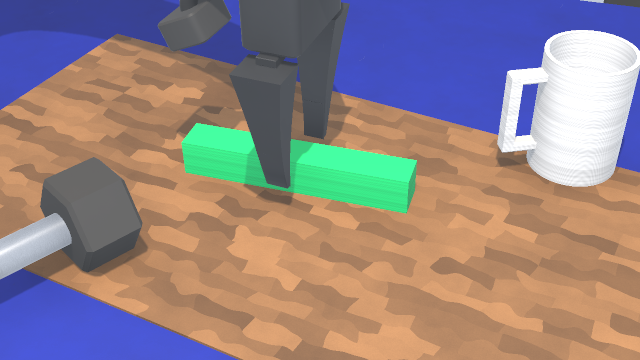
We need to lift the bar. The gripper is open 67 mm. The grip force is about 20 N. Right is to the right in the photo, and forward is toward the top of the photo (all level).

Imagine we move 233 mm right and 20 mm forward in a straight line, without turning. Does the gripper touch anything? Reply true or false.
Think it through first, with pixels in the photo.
Path of the gripper's tip: [297, 159] to [587, 142]
Height above the table: 21 mm to 21 mm
After 46 mm, a finger hits the bar at [330, 168].
Answer: true
